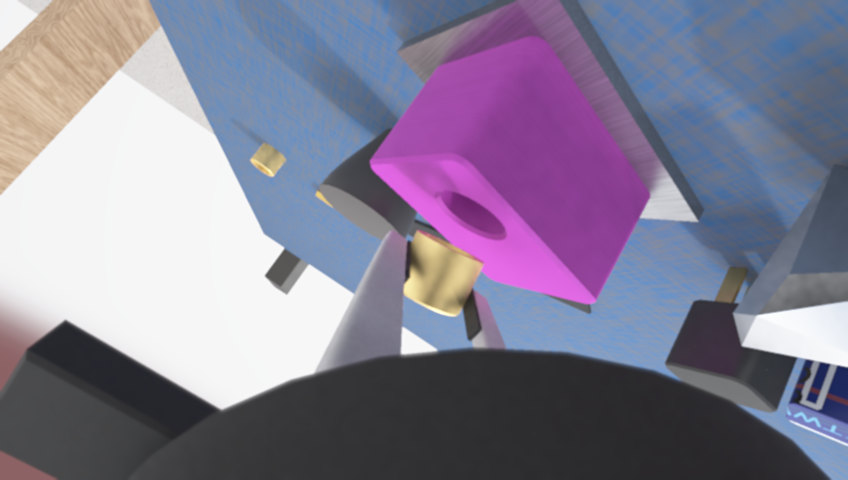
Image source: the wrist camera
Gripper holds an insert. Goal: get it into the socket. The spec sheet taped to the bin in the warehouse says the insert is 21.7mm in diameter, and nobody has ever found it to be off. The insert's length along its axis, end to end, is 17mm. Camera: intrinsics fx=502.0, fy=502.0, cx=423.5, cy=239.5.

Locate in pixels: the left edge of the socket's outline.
(438, 196)
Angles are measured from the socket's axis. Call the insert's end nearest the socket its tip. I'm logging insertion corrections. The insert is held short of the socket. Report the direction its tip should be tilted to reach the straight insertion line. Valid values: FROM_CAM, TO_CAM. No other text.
FROM_CAM
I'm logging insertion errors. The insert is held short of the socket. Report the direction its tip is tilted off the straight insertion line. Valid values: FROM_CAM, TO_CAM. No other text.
TO_CAM
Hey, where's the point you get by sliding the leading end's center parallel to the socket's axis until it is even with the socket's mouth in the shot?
(470, 216)
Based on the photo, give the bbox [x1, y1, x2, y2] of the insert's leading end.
[417, 230, 484, 263]
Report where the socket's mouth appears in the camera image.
(470, 216)
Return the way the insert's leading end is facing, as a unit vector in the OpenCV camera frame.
[0.44, -0.90, -0.08]
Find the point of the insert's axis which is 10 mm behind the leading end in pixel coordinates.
(435, 277)
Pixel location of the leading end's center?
(450, 246)
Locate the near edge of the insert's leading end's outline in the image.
(450, 249)
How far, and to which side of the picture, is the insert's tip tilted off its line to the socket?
6° to the left
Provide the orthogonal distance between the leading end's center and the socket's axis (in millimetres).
0.0
